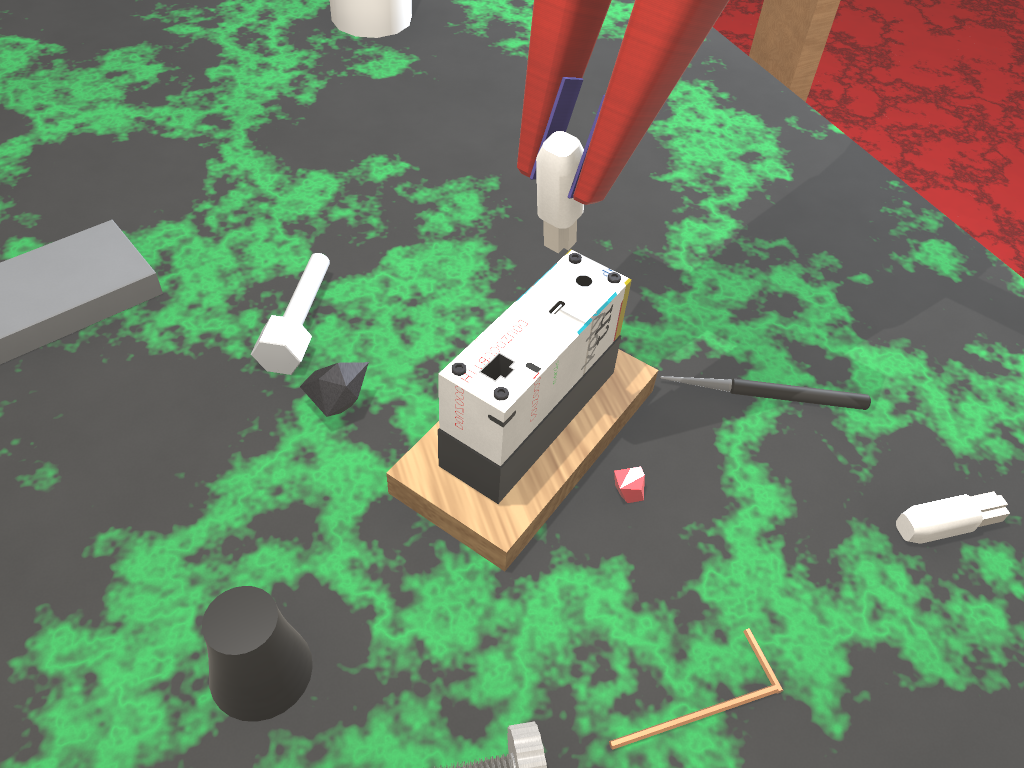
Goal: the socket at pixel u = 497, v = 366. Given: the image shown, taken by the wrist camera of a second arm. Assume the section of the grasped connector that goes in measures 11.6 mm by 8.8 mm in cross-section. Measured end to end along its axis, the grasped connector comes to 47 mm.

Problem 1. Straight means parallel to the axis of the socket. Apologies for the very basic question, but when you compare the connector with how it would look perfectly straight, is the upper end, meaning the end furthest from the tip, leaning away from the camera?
No
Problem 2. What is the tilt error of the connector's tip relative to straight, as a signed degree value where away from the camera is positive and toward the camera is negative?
+10°
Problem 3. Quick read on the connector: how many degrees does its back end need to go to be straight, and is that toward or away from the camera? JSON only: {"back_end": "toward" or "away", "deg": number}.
{"back_end": "away", "deg": 10}
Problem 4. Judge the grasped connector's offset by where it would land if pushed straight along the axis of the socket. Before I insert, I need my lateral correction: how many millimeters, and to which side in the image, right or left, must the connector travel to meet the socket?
19 mm, left
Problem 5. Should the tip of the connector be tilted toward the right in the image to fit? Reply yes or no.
no
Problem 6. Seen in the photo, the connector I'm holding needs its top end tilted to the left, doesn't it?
No
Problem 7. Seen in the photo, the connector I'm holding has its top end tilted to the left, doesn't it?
Yes
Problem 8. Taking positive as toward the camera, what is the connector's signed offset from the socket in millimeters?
-34 mm
